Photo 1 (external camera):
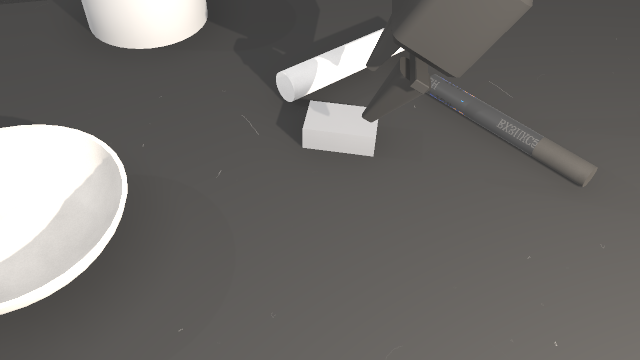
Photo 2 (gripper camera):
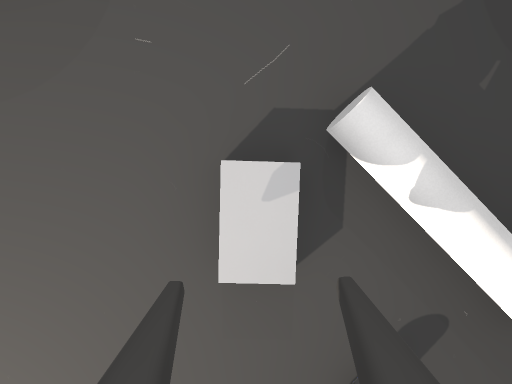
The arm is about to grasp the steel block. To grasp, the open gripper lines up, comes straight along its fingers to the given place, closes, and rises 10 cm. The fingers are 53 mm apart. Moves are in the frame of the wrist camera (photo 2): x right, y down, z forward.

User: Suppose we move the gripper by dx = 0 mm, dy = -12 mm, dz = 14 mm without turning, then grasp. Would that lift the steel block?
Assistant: No.
